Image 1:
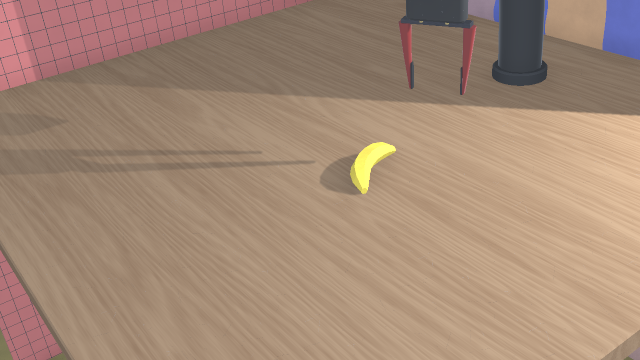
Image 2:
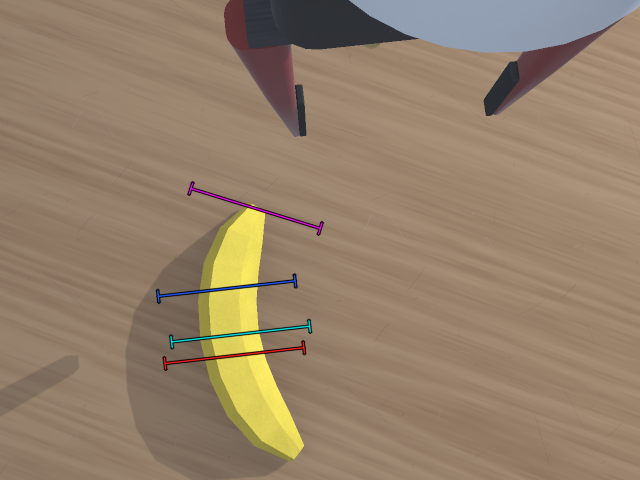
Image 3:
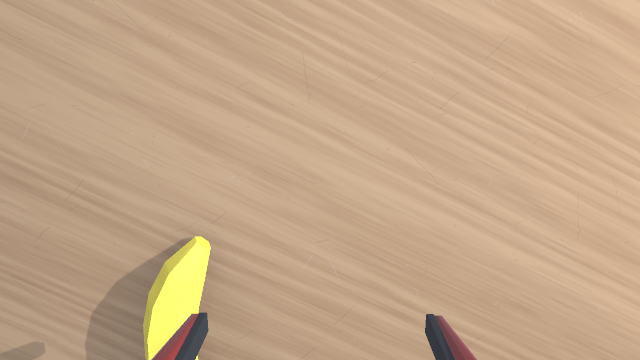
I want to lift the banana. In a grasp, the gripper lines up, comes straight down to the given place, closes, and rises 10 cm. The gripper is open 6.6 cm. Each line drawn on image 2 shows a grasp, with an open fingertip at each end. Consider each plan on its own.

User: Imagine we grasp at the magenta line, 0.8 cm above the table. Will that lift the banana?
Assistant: No.

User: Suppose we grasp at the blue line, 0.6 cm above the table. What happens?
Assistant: It's held firmly, and lifts cleanly.
